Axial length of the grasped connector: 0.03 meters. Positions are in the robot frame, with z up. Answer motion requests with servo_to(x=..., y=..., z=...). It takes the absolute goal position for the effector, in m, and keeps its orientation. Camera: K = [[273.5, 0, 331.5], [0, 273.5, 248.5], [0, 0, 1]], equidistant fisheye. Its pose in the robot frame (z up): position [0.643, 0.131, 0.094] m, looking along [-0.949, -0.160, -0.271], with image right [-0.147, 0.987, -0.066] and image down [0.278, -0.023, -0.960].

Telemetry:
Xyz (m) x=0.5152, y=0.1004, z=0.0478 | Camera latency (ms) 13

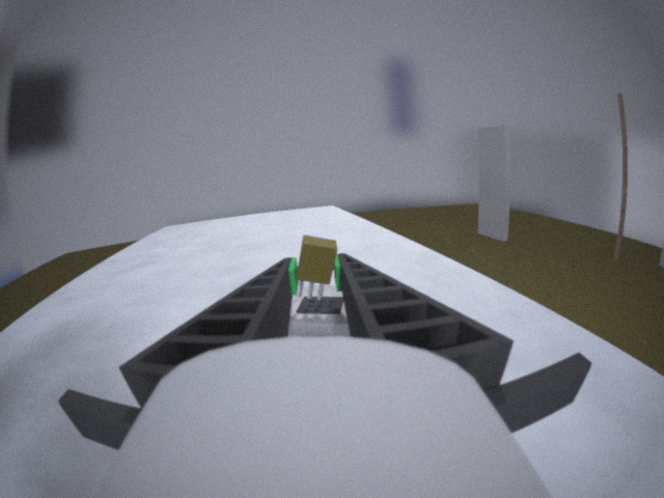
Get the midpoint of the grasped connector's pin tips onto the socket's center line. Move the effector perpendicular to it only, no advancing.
servo_to(x=0.5111, y=0.1048, z=0.0478)
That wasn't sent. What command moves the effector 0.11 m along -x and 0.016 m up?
servo_to(x=0.4052, y=0.1004, z=0.0638)
